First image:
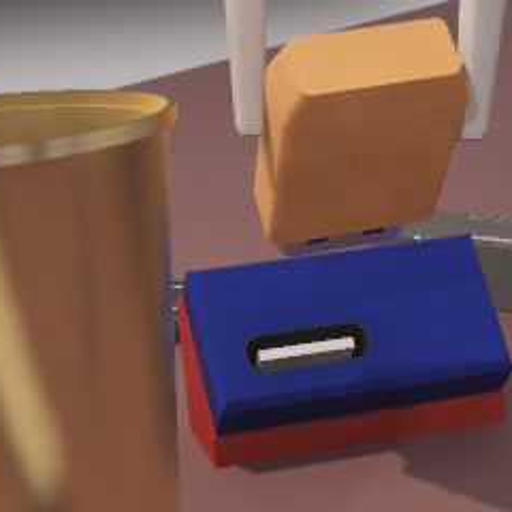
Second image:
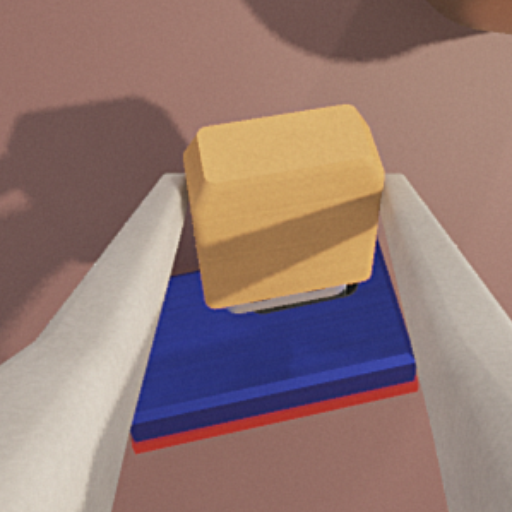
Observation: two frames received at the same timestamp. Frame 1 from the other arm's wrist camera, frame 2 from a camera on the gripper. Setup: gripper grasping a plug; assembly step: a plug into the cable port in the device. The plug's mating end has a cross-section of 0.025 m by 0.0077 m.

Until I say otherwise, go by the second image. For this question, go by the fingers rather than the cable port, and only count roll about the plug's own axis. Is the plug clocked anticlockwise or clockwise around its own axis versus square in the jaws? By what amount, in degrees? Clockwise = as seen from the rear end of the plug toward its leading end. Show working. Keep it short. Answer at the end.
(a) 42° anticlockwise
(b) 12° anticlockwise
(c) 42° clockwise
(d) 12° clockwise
Across its leading end, its midline runs from [222, 299] to [344, 276]
Square in the fingers, that would run from [221, 287] to [346, 287]
So it's rolled about 12° anticlockwise
Final answer: b

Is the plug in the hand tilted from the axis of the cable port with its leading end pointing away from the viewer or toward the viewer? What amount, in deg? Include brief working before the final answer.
If it were straight, the plug would be seen about 29° from end-on
It's seen about 29° from end-on
Its rear end leans 29 - 29 = 0°
Final answer: 0°

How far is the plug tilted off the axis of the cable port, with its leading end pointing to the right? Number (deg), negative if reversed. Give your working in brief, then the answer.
Leading end at [283, 287]
30 mm back along its center line: [283, 203]
If it were straight, that would be at [274, 202]
The difference has a component of 9.0 px to the right
At about 5.74 px/mm, that's 9.0 / 5.74 = 1.6 mm
Its rear end leans asin(1.6 / 30) = 3° that way, so its leading end points to the left
Final answer: -3

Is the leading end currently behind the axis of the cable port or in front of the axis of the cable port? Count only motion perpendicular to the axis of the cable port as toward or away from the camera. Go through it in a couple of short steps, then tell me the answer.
The second image: leading end at [283, 287], cable port at [302, 288]
The first image: leading end at [337, 232], cable port at [307, 346]
Let g be the gap along the axis, d the offset away from the second image's camera, and s the offset to the right in the second image
s ≈ -3.9 mm
In the second image it looks 0.4 mm out along the axis: 0.49 g + 0.87 d + 0.02 s = 0.4
In the first image it looks 22.3 mm out along the axis: 0.51 g - 0.79 d - 0.32 s = 22.3
Solving: g = 22.5 mm, d = -12.1 mm
Final answer: in front
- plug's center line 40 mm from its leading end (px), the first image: [367, 88]
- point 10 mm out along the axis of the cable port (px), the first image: [315, 321]
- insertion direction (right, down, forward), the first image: [-0.12, 0.33, 0.93]
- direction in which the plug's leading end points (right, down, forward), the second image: [0.00, 0.65, 0.76]
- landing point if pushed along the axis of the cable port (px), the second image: [289, 338]
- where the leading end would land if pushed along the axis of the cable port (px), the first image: [318, 295]
